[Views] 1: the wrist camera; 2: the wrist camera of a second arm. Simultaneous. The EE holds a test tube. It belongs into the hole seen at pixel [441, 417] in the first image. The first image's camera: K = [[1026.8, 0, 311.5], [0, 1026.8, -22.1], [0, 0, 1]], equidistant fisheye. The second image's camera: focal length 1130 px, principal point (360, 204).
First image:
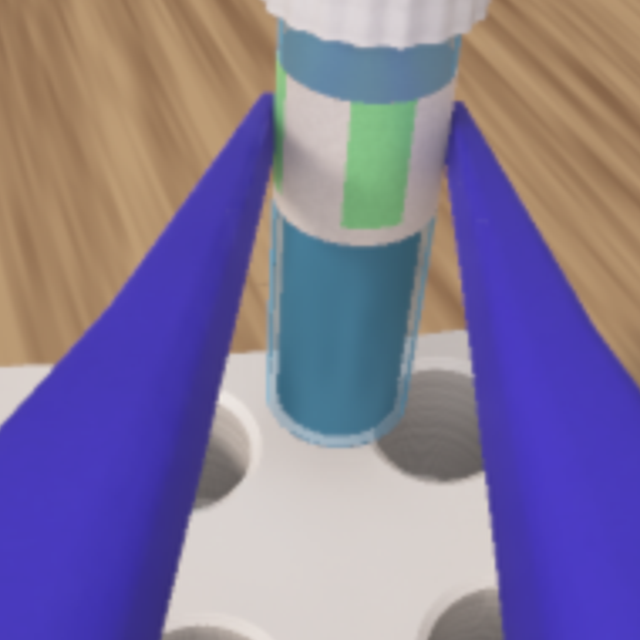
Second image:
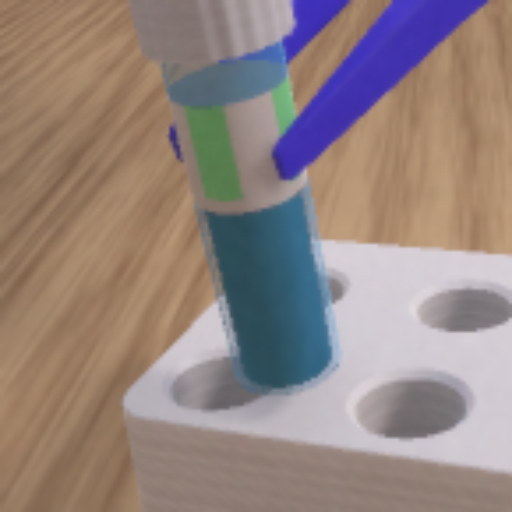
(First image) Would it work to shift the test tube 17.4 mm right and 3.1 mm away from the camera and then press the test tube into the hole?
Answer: Not yet. Swing the test tube's top 6.1° towards the camera, pivoting on its tip. Then make that move, and guide it straight in.
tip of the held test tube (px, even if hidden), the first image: (335, 397)
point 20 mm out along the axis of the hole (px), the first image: (456, 345)
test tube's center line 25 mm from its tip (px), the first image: (346, 285)
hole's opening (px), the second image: (222, 377)
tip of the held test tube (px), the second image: (288, 366)
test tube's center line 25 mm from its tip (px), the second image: (266, 263)
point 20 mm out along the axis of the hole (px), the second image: (210, 295)
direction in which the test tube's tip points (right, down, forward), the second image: [0.15, 0.88, 0.45]
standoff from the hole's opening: 6.5 mm
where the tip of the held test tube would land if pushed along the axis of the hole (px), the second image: (291, 392)
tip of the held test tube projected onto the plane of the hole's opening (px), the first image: (334, 419)
